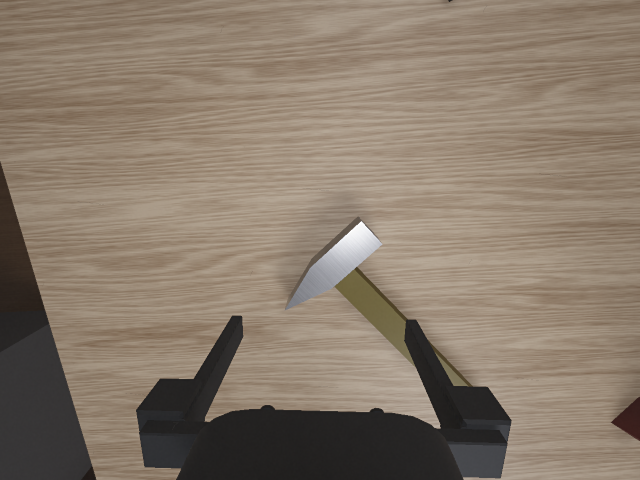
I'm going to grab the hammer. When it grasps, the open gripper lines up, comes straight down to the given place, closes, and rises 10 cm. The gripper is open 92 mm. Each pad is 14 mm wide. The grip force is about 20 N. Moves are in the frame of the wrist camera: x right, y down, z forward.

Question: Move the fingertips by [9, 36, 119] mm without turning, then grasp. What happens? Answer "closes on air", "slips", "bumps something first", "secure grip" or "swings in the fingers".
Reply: bumps something first
